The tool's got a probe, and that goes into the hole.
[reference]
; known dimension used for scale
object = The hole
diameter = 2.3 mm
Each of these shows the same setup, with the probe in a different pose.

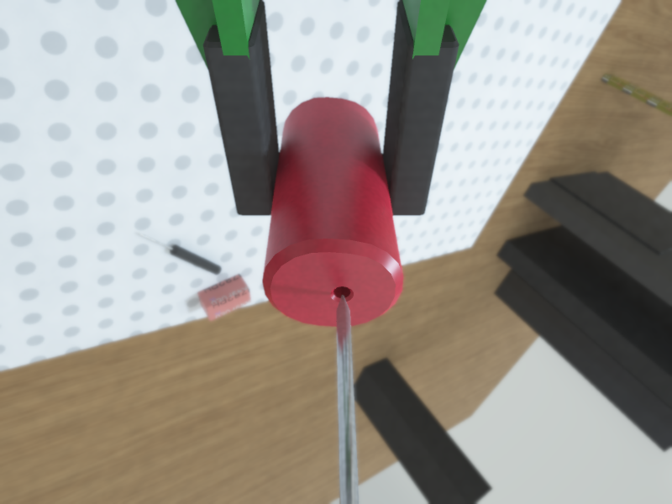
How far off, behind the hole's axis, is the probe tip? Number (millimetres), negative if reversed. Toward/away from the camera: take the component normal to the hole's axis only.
0.0
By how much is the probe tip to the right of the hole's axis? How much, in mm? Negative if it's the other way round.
0.1
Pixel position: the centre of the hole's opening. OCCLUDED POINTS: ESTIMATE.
(342, 294)

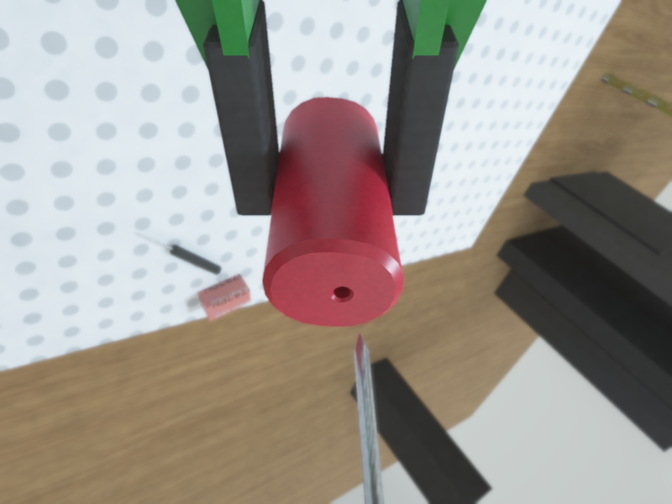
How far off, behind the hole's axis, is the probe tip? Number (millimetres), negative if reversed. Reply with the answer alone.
1.1
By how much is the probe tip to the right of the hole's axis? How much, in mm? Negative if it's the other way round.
2.0
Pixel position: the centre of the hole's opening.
(342, 294)

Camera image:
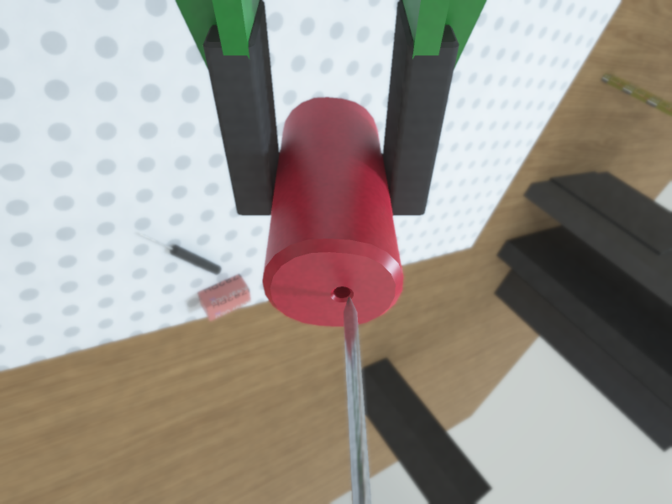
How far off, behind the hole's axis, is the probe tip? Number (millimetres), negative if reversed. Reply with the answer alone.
0.5
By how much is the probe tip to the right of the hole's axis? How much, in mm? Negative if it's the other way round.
1.0
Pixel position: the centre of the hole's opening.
(342, 294)

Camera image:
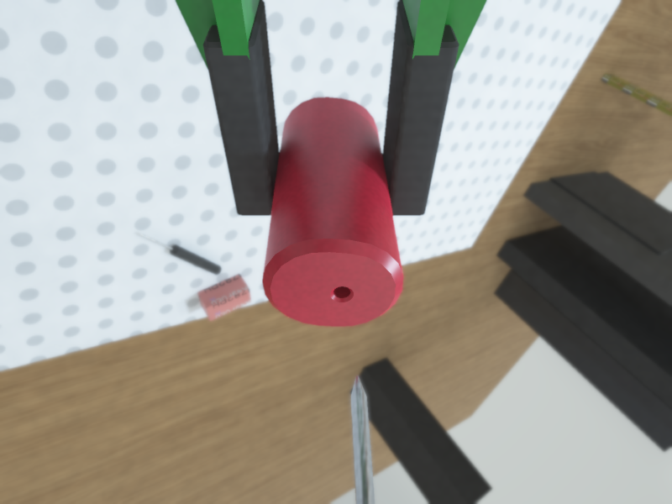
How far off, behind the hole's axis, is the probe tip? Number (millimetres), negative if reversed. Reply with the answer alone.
0.8
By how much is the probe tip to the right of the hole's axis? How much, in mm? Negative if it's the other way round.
1.4
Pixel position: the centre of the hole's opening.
(342, 294)

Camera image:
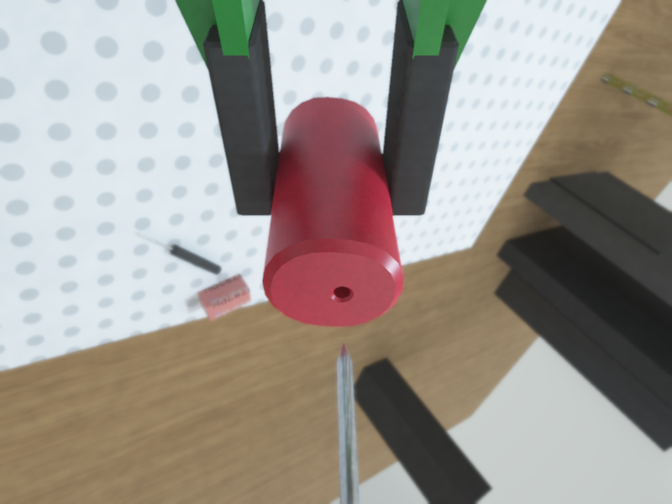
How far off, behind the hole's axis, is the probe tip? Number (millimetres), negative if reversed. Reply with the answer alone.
0.0
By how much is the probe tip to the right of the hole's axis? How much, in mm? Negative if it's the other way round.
0.0
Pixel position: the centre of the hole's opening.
(342, 294)

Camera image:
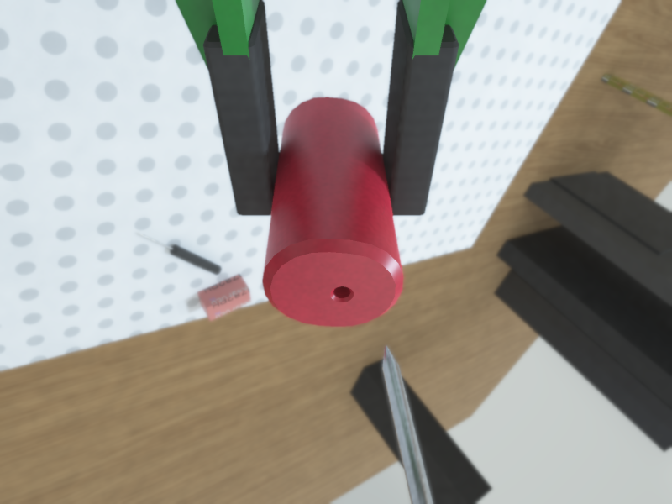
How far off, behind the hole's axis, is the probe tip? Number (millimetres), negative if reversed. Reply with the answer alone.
-2.8
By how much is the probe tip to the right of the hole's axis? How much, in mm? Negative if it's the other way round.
4.9
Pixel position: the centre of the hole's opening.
(342, 294)

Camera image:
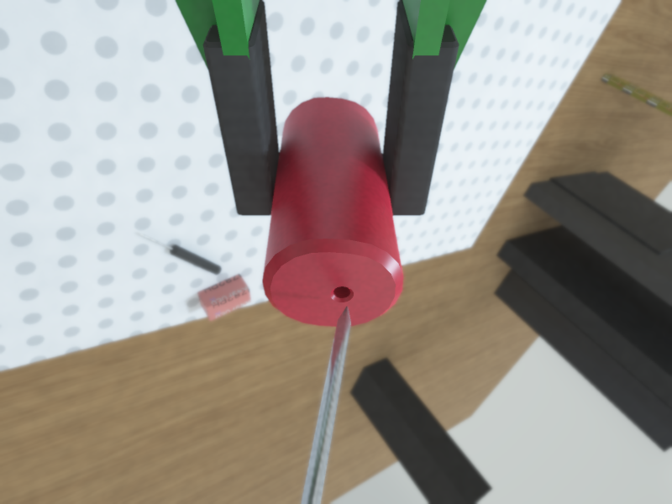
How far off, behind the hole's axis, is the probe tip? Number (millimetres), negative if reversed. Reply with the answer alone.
1.2
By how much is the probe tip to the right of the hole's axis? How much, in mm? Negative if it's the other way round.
0.6
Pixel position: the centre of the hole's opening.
(342, 294)

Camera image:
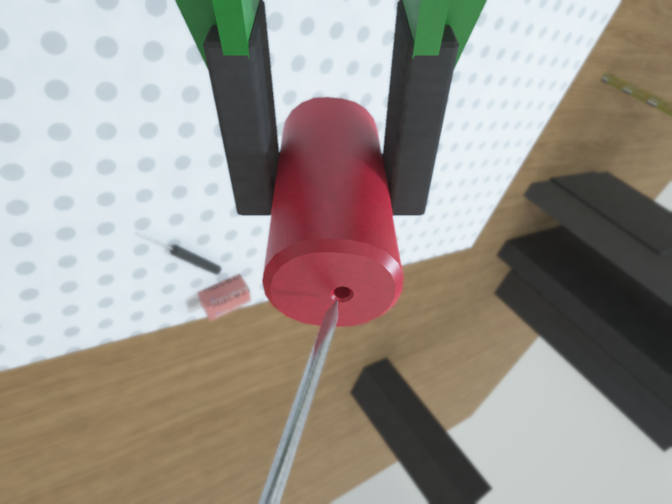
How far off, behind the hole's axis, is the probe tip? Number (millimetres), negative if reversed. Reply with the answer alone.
0.5
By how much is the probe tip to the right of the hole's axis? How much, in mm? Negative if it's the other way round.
-0.8
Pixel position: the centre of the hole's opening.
(342, 294)
